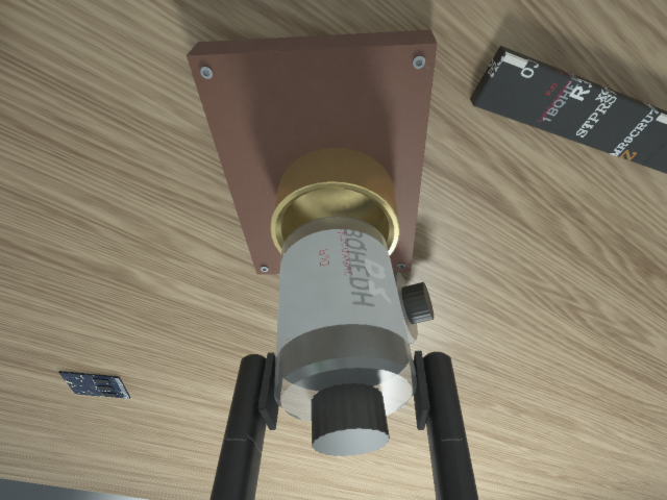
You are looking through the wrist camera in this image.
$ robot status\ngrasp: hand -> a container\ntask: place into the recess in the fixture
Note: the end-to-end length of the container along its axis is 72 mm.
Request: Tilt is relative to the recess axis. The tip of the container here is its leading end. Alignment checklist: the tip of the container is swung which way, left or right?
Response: left
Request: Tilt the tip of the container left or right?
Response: Right
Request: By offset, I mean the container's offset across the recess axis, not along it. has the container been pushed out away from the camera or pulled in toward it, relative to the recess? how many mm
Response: pushed out away from the camera, 4.8 mm
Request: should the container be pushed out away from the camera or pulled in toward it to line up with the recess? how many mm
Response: pulled in toward the camera, 4.8 mm
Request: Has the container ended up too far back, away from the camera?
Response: Yes
